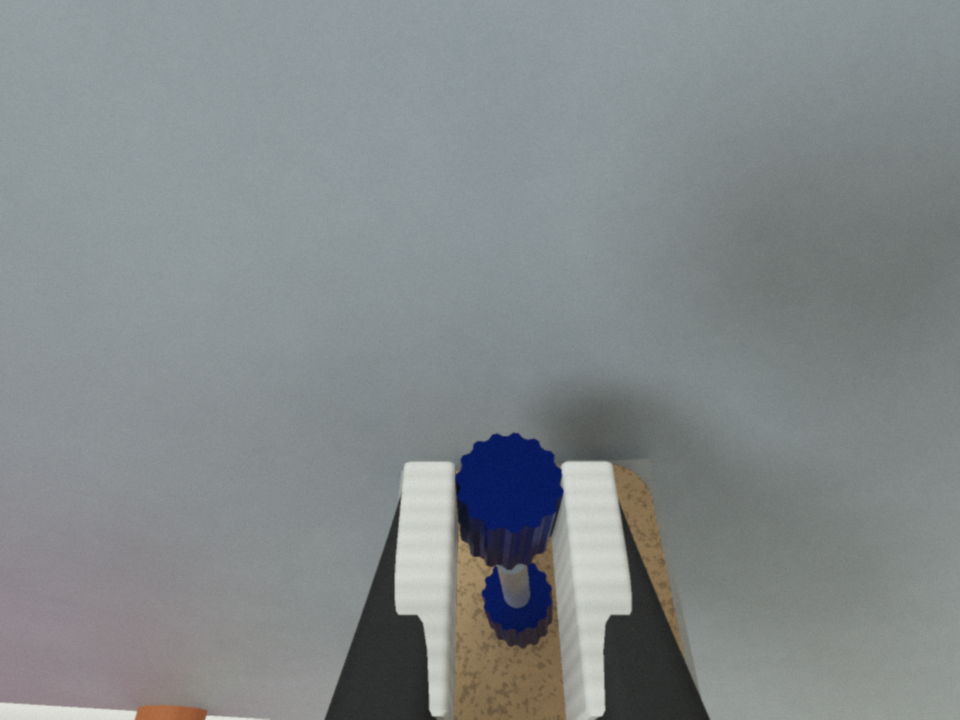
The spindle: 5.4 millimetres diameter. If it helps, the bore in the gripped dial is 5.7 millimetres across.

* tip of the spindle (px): (511, 558)
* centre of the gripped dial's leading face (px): (505, 521)
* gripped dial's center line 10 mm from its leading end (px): (508, 493)
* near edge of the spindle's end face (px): (513, 574)
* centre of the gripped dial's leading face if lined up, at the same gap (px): (504, 521)
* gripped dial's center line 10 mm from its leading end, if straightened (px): (500, 493)
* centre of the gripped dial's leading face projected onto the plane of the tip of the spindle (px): (511, 559)
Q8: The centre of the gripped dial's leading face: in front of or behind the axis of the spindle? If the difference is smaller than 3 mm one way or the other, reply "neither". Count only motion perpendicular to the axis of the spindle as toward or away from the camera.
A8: neither
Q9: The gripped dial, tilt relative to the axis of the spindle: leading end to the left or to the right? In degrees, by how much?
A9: left, 6 deg
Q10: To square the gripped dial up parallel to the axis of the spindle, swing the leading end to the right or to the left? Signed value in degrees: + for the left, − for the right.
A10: -6
